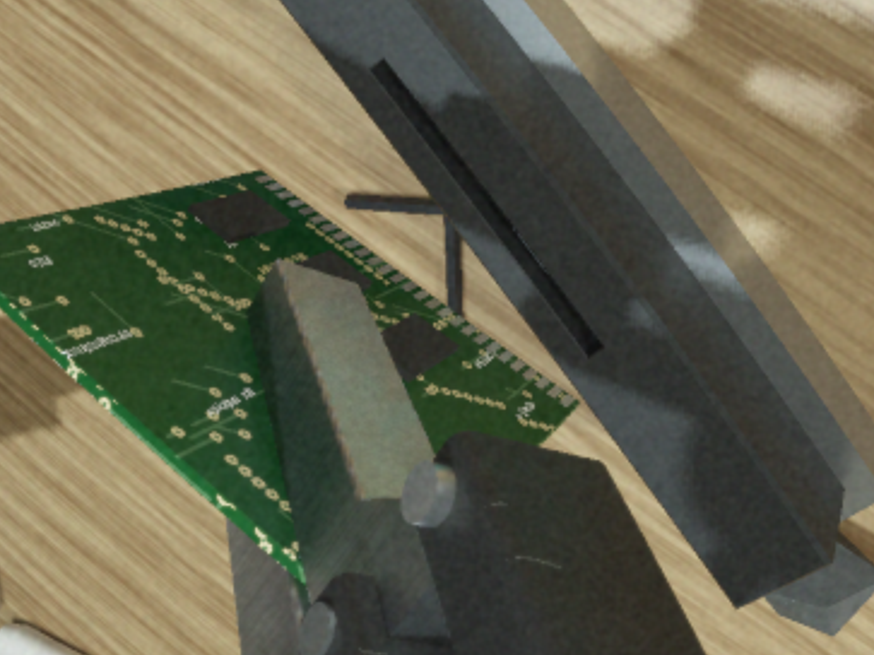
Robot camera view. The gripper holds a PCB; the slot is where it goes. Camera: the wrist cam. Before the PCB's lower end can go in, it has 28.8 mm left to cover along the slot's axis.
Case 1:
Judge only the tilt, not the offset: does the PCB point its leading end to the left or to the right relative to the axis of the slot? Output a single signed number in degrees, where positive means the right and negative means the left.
+4
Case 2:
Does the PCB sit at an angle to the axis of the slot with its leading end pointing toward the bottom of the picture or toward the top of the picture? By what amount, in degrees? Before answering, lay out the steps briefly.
Leading end at (411, 286)
50 mm back along its center line: (200, 385)
If it were straight, that would be at (219, 472)
The difference has a component of 72.8 px toward the top of the picture
At about 8.23 px/mm, that's 72.8 / 8.23 = 8.8 mm
Its rear end leans asin(8.8 / 50) = 10° that way, so its leading end points toward the bottom of the picture
Answer: down, 10°
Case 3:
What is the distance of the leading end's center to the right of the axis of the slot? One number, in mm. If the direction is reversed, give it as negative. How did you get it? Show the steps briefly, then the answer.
Leading end at (411, 286), slot at (487, 209)
Gap along the axis ≈ 28.8 mm
Pushed straight in, it lands at (481, 213)
Its miss has a component of 6.1 px to the left
Scale that way ≈ 6.21 px/mm
Offset = 6.1 / 6.21 = 1.0 mm
Answer: -1.0
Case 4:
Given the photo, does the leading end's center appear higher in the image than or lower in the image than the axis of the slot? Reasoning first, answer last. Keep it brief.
Leading end at (411, 286), slot at (487, 209)
Gap along the axis ≈ 28.8 mm
Pushed straight in, it lands at (481, 213)
Its miss has a component of 5.4 px toward the bottom of the picture
Scale that way ≈ 6.06 px/mm
Offset = 5.4 / 6.06 = 0.9 mm
Answer: lower
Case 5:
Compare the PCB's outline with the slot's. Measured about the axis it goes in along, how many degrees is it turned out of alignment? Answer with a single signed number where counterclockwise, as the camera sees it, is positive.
+23 degrees
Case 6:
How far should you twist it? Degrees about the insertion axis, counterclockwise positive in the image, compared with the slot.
-23
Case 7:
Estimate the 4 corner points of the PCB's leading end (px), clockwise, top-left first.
(265, 172), (576, 398), (569, 407), (260, 181)
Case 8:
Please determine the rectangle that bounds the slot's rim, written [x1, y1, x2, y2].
[369, 58, 602, 357]
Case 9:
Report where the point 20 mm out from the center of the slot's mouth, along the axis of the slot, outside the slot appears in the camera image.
(442, 258)
